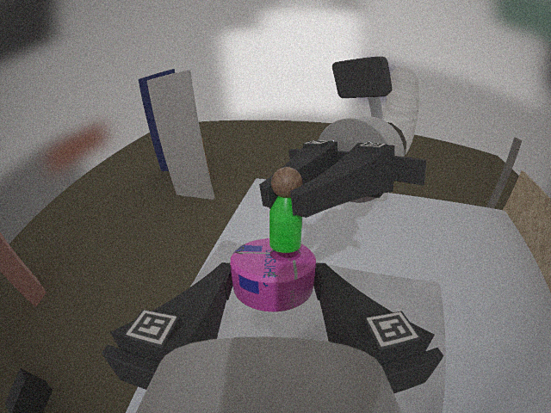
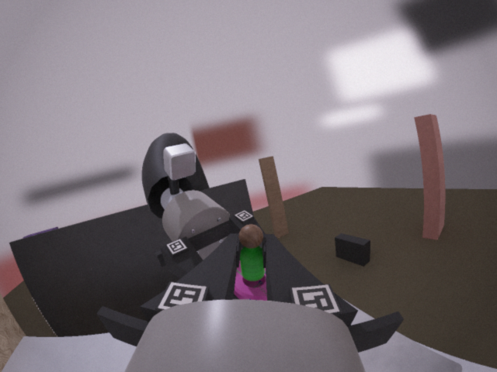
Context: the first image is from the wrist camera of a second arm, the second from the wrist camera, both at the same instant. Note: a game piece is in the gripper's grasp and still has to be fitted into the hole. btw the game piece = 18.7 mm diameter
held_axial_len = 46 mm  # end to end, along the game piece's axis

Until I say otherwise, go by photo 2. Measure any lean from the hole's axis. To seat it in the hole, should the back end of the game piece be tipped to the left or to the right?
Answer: right
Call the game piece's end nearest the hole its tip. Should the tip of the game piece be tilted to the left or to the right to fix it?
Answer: The tip should be tilted to the left.
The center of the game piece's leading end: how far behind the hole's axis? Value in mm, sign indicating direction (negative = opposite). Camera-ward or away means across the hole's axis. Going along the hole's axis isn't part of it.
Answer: 1.2
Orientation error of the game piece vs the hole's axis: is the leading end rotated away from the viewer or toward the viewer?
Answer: toward
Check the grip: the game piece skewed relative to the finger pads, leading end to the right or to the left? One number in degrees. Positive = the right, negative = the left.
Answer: 3
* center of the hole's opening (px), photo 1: [285, 253]
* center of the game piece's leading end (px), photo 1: [285, 245]
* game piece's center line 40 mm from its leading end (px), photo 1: [286, 179]
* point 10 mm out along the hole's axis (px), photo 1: [285, 238]
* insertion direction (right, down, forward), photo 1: [0.00, 0.97, 0.26]
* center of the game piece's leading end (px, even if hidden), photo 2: [253, 272]
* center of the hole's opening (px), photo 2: [254, 278]
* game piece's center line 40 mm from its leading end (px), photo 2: [250, 234]
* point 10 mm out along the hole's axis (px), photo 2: [254, 271]
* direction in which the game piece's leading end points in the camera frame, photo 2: [0.05, 0.93, 0.37]
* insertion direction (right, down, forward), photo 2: [0.01, 0.92, 0.40]
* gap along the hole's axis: 6.5 mm
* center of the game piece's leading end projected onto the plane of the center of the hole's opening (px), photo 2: [253, 277]
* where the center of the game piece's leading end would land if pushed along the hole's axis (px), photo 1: [284, 254]
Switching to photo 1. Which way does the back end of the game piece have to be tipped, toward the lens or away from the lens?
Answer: Away from the lens
